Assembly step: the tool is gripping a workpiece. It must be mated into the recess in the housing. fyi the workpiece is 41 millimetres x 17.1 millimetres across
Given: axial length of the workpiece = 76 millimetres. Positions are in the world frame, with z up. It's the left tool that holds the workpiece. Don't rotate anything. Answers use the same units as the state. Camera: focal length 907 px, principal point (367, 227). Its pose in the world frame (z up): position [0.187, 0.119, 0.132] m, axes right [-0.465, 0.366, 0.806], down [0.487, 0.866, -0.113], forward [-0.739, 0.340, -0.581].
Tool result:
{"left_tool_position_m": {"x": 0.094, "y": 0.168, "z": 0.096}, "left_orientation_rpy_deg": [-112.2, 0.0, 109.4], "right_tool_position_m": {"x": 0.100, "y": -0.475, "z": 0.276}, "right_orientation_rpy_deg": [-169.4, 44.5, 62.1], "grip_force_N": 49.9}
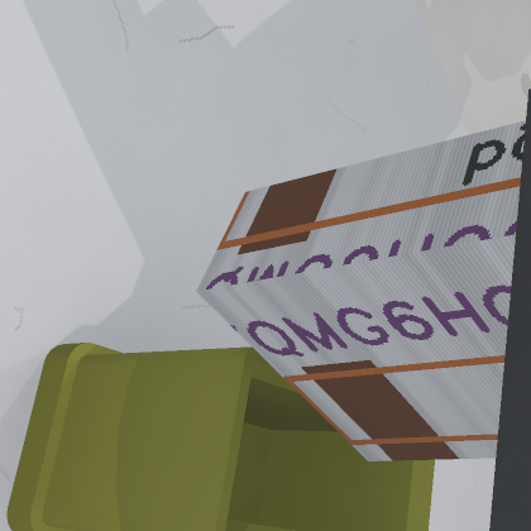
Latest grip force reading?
49.9 N
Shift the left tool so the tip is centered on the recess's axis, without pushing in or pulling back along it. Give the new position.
{"x": 0.094, "y": 0.193, "z": 0.096}
